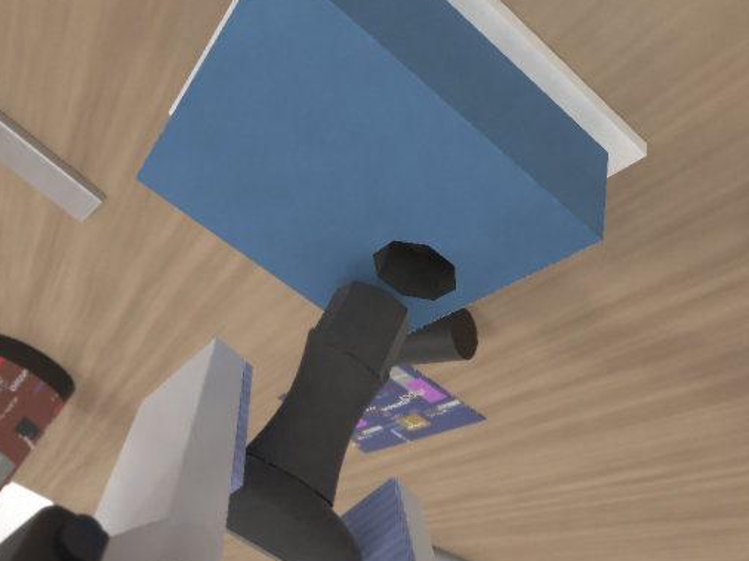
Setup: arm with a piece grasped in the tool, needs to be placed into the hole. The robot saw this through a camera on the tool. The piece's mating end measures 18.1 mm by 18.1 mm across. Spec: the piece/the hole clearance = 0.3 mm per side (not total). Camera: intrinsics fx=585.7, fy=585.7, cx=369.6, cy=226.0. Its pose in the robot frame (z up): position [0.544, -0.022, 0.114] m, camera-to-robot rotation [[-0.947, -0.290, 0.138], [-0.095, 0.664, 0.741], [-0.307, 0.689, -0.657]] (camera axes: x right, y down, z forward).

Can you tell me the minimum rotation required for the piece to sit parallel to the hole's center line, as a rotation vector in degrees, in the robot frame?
[7, -6, 0]

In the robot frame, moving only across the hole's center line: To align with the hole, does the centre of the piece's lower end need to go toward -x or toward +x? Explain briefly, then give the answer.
Move to the right ≈ 5.9 mm, along [-1.00, 0.08, 0.00]
Move away from the viewer ≈ -12.8 mm, along [0.08, 1.00, 0.00]
x: 5.9 × -1.0 + -12.8 × 0.08 = -6.9 mm
Answer: -x

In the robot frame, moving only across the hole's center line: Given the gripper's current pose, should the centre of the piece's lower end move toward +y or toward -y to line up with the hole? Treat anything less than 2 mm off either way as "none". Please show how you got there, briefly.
Move to the right ≈ 5.9 mm, along [-1.00, 0.08, 0.00]
Move away from the viewer ≈ -12.8 mm, along [0.08, 1.00, 0.00]
y: 5.9 × 0.08 + -12.8 × 1.0 = -12.3 mm
Answer: -y

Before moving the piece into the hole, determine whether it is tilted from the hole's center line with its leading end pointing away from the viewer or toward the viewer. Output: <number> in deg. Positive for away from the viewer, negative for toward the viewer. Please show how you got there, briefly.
If it were straight, the piece would be seen about 56° from end-on
It's seen about 63° from end-on
Its back end leans 63 - 56 = 7° away from the viewer, so its leading end points toward the viewer
Answer: -7

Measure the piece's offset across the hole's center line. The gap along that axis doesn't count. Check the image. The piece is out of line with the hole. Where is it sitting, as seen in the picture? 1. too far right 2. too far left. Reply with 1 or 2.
2

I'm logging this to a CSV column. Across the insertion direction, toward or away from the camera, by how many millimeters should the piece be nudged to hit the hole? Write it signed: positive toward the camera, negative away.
12.8

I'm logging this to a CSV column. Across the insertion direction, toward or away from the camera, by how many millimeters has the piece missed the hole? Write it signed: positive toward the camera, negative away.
-12.8

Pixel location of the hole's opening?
(414, 271)

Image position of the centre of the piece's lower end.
(374, 305)

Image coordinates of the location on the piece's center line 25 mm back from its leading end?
(327, 399)

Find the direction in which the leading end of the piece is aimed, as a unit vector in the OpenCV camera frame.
[0.41, -0.73, 0.55]

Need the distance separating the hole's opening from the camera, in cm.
13.2 cm

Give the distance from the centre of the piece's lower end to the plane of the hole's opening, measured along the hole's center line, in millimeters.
3.4

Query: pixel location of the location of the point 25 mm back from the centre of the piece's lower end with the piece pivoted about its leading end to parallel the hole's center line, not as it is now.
(338, 397)

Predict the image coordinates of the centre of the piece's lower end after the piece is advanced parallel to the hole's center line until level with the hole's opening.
(379, 294)

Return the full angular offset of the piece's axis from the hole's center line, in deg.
9
